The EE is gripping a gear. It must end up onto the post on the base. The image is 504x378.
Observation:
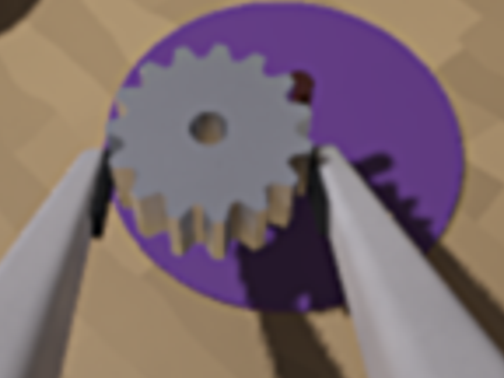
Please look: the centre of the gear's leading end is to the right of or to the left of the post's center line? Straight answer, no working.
Left
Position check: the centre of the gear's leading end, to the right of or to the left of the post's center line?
Left
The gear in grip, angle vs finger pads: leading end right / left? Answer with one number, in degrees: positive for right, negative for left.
+1
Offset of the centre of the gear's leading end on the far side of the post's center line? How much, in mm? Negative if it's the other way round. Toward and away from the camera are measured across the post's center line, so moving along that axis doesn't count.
-24.2
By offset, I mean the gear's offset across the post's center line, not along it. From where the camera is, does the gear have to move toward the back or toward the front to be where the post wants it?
back
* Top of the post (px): (299, 82)
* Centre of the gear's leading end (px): (210, 171)
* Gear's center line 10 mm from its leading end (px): (209, 142)
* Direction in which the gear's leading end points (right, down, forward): [0.00, 0.66, 0.75]
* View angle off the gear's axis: 28 deg
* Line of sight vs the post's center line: 35 deg
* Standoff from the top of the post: 6.5 mm
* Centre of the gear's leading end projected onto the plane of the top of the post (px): (210, 188)
